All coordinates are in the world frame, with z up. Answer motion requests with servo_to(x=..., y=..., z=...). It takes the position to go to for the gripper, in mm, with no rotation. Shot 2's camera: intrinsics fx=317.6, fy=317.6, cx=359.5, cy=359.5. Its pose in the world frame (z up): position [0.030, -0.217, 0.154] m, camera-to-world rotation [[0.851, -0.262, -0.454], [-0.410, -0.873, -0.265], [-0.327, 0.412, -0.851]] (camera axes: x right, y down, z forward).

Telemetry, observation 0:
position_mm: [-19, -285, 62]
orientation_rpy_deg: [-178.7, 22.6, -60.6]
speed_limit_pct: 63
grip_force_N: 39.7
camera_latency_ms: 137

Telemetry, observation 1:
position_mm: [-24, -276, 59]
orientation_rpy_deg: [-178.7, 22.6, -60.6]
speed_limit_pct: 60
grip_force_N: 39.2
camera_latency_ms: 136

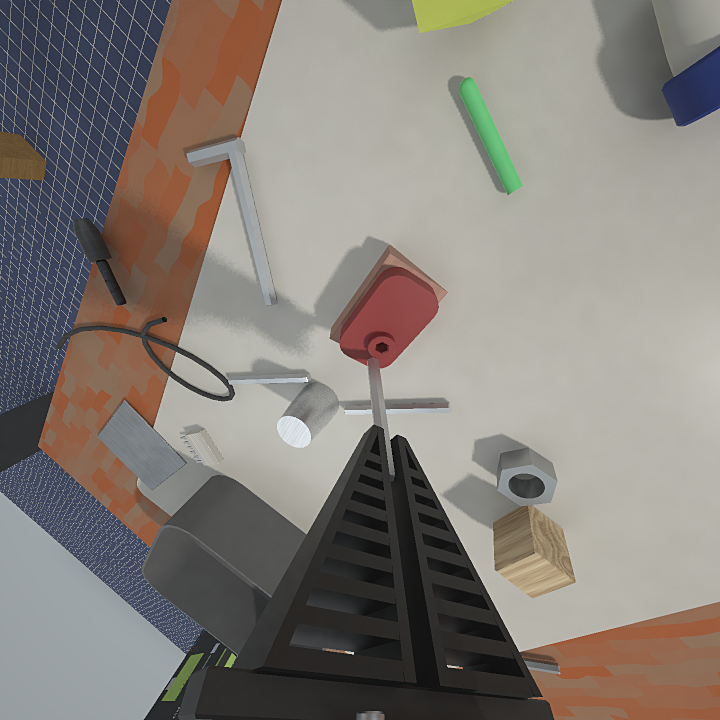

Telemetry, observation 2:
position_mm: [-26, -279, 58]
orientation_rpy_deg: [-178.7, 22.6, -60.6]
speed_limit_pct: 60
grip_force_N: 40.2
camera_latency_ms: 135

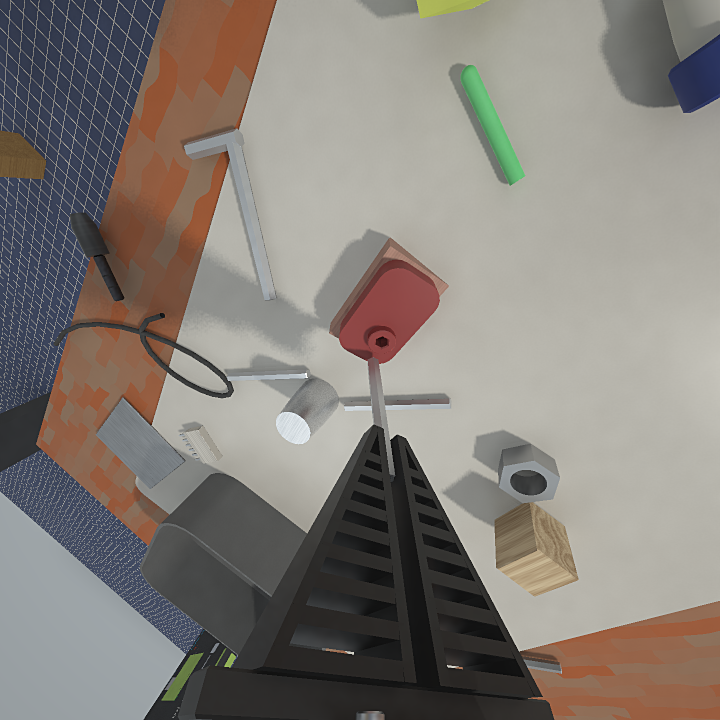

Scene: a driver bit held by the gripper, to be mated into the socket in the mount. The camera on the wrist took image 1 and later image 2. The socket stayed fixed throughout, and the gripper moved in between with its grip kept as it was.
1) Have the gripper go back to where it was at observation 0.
servo_to(x=-19, y=-285, z=62)
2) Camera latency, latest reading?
135 ms
